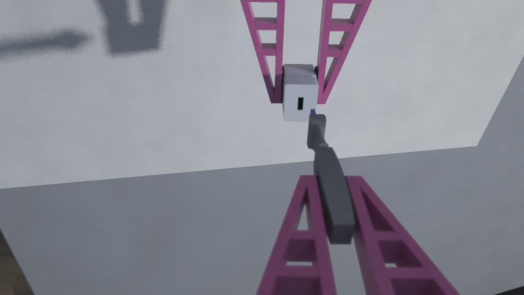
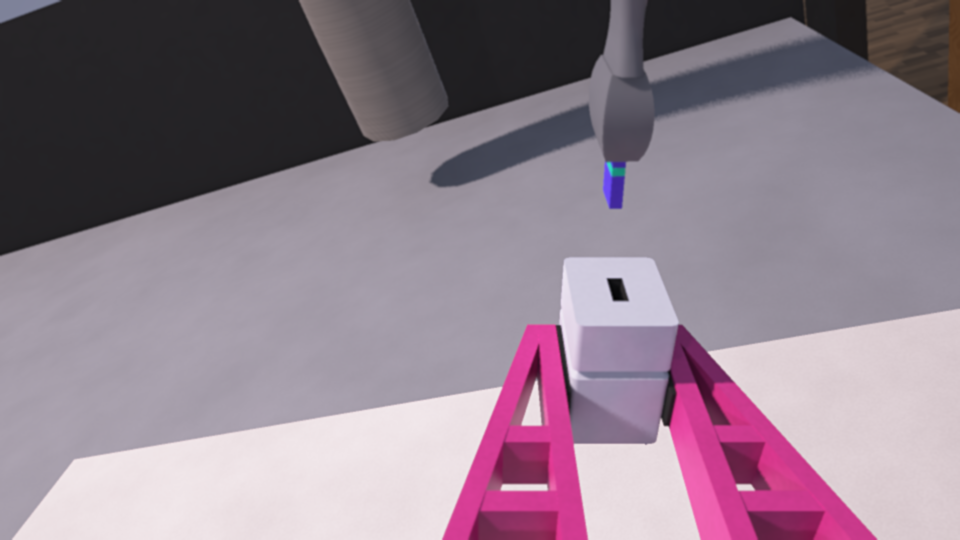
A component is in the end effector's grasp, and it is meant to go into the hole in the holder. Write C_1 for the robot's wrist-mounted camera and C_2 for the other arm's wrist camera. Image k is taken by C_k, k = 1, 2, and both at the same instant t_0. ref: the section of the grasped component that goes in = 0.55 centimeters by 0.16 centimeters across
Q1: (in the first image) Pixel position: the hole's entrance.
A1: (300, 103)
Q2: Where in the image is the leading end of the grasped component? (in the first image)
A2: (312, 114)
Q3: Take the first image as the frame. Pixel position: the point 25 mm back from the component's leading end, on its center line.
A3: (321, 151)
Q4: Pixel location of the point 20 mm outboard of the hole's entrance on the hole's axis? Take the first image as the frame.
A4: (304, 127)
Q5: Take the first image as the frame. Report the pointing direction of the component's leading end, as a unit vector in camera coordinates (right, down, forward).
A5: [-0.02, -0.56, 0.83]
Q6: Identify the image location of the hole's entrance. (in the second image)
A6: (617, 289)
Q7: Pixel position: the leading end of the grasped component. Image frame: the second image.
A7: (612, 199)
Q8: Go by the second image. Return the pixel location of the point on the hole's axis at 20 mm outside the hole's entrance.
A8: (633, 163)
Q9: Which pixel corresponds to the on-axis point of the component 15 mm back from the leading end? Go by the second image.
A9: (621, 86)
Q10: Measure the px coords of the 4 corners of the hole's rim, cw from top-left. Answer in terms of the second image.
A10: (606, 277), (622, 277), (629, 301), (612, 301)
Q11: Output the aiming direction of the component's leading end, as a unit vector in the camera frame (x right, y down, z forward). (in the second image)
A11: [0.03, 0.85, 0.53]
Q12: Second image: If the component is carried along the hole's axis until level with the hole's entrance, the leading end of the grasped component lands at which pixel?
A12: (600, 304)
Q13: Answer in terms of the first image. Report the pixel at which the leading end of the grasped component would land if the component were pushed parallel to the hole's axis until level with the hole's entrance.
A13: (308, 95)
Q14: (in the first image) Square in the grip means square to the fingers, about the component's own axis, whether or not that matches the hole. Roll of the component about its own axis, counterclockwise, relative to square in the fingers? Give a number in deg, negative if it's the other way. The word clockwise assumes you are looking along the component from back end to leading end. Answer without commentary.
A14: 0
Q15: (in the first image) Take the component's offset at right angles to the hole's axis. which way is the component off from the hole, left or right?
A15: right
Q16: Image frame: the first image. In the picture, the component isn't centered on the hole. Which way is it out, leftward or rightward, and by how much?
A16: Rightward, 3.8 mm
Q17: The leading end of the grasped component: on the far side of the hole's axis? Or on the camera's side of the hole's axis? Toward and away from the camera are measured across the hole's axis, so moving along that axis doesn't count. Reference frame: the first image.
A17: Camera's side
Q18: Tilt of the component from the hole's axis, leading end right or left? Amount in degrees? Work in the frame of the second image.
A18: 2 degrees right
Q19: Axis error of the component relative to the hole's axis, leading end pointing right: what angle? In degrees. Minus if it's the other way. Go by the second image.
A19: 2
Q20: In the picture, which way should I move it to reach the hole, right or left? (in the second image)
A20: right
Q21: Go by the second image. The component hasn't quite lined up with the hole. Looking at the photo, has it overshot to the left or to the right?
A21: It has overshot to the left.
